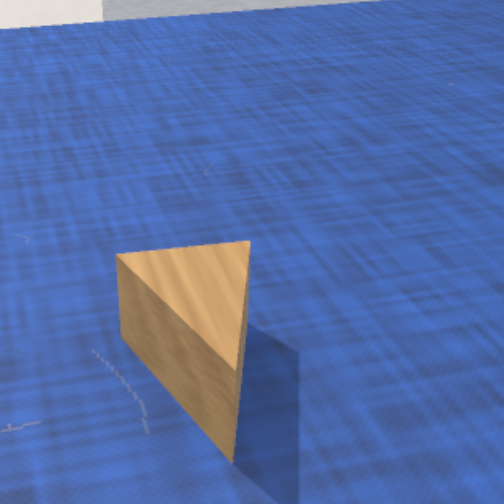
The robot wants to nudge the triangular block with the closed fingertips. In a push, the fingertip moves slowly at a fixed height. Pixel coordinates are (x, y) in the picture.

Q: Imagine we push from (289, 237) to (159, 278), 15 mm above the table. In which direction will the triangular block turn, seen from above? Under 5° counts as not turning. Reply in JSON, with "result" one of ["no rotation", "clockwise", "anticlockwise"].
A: {"result": "anticlockwise"}
